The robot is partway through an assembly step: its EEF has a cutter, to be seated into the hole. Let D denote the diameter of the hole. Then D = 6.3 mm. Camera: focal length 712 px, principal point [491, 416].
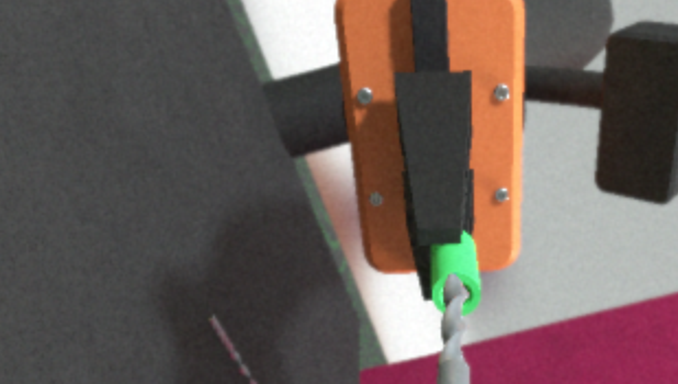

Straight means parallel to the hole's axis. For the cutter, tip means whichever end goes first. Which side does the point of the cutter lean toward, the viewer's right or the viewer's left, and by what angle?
The viewer's right, 3°
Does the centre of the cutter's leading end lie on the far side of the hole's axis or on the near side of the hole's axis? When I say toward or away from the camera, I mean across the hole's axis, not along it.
near side
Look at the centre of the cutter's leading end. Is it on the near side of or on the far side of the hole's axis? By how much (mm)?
near side, 6.7 mm
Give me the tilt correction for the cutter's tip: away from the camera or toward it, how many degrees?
Toward the camera, 2°
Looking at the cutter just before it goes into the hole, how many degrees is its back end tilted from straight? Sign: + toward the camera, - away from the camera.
+2°
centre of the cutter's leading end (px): [456, 283]
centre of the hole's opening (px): [456, 295]
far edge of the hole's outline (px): [457, 307]
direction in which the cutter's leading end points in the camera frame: [-0.02, -0.60, 0.80]
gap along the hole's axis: 7.1 mm
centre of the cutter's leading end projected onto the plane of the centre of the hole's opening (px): [455, 268]
